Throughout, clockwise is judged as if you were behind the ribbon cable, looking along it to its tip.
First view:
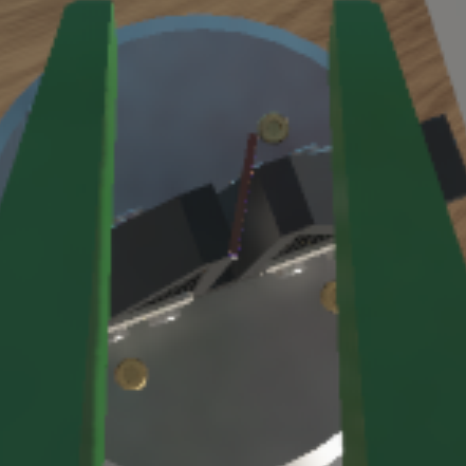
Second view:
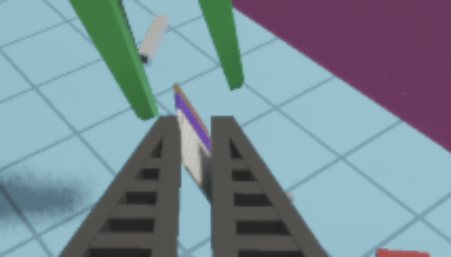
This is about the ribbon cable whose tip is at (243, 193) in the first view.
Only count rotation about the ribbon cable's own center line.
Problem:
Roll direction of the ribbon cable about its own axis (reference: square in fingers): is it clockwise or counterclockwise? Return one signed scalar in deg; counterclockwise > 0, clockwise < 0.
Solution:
+30
